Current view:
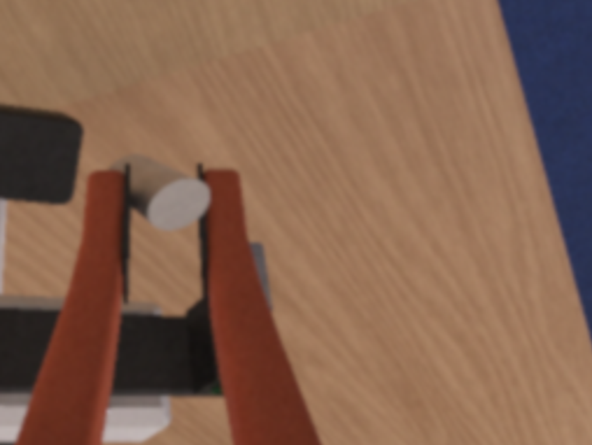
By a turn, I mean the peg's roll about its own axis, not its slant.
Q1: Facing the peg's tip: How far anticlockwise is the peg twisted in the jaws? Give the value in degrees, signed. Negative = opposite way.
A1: -27

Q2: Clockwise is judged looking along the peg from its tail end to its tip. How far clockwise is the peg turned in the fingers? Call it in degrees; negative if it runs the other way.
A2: -27

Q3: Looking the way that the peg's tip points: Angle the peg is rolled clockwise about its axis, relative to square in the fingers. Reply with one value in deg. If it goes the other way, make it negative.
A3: -27

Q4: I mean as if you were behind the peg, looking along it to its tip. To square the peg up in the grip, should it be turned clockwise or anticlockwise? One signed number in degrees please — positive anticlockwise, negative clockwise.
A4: -27
